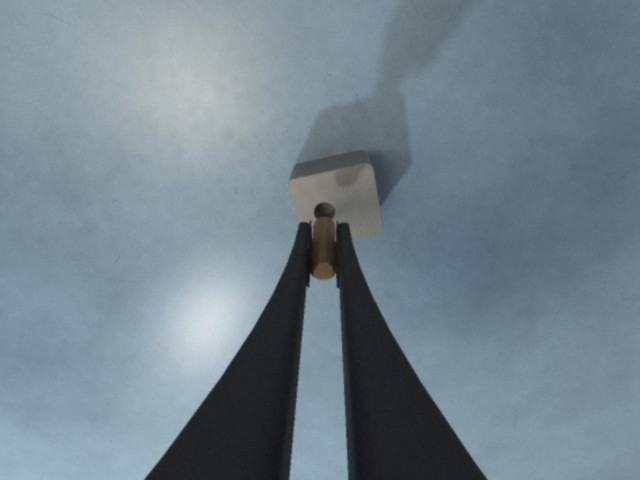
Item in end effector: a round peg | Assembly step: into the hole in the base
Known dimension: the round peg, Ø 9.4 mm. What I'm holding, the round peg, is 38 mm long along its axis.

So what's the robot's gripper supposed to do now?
It's lined up and straight, so slide it straight in.
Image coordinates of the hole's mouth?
(324, 212)
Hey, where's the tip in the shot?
(324, 225)
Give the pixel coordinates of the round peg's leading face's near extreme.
(324, 218)
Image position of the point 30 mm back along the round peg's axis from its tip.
(323, 259)
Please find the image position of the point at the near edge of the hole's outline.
(324, 202)
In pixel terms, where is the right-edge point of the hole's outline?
(335, 212)
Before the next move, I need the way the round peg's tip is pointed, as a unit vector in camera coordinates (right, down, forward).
[0.02, -0.44, 0.90]
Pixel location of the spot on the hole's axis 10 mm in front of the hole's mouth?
(324, 220)
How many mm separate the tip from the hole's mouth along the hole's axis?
15.1 mm
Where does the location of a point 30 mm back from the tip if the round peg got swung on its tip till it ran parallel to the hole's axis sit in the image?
(323, 259)
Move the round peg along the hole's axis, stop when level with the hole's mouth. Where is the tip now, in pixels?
(324, 212)
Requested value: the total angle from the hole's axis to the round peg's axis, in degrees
0.0 deg
